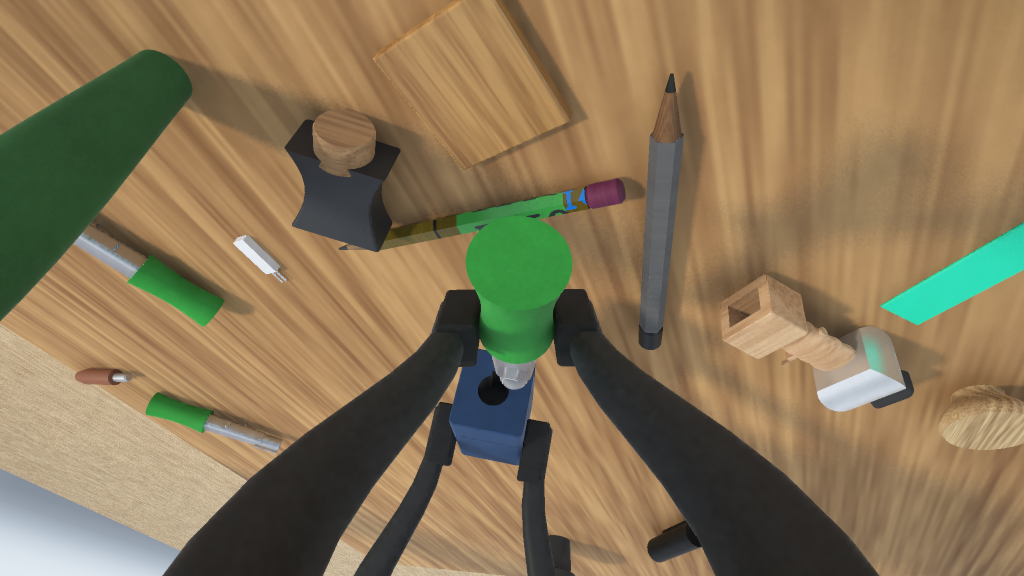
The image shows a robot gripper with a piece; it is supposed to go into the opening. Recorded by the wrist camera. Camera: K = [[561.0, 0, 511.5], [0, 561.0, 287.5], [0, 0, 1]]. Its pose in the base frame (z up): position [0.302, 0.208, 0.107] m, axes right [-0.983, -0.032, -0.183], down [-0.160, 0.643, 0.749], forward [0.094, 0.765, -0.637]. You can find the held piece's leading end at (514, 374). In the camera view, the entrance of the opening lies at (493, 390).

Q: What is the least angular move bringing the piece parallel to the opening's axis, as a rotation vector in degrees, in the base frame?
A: [8, 0, 2]

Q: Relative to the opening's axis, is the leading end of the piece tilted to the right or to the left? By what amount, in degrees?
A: left, 0.1°

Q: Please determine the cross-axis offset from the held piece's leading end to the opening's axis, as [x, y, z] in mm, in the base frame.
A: [6.3, 0.4, 1.7]

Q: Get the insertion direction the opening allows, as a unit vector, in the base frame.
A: [0.00, 0.98, -0.20]

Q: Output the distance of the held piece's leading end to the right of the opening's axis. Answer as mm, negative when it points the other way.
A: +7

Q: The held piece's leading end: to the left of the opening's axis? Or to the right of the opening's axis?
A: right

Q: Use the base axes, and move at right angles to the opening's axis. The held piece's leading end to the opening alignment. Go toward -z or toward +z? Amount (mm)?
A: +z, 2 mm

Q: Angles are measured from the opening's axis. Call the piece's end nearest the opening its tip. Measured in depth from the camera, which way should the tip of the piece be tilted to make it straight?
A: Toward the camera

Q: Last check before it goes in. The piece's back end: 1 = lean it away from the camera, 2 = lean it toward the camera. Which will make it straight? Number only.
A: 1

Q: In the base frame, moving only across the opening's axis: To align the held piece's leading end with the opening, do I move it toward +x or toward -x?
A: +x

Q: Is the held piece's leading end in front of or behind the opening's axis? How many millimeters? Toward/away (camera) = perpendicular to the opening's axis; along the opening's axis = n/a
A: 0 mm

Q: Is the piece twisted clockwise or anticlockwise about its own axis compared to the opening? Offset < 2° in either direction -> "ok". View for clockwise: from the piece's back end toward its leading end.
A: ok

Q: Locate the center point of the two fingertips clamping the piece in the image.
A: (516, 307)

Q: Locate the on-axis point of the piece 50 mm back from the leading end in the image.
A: (516, 325)

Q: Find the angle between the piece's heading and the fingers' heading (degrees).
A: 40.4°

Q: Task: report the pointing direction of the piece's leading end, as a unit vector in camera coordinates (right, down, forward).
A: [0.00, 0.35, 0.94]

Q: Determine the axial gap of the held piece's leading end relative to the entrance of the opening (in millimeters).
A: 12 mm

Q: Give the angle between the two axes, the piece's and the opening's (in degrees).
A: 8.1°
